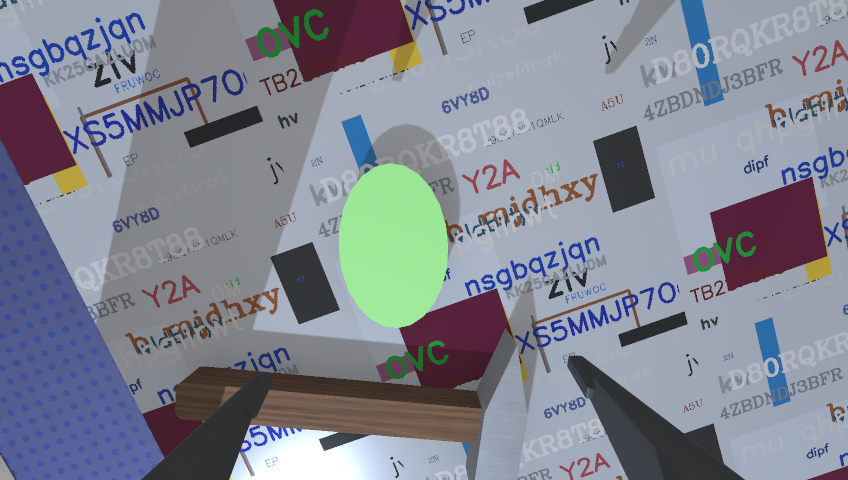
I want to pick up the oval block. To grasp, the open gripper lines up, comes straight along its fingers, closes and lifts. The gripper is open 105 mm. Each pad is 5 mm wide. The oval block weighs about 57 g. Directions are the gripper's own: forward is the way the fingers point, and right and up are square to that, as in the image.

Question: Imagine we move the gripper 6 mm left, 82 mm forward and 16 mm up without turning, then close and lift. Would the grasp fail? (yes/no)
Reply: no

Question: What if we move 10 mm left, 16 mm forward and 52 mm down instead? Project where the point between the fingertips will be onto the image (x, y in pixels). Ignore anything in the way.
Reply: (402, 433)

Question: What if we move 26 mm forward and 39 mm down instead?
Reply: (422, 393)

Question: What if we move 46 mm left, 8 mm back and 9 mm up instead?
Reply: (278, 371)

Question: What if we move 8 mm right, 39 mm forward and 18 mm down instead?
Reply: (435, 339)

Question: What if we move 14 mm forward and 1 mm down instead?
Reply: (419, 343)

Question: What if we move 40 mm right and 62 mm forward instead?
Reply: (492, 278)

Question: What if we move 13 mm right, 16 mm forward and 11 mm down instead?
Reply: (451, 360)

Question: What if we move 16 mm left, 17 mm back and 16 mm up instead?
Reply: (366, 371)
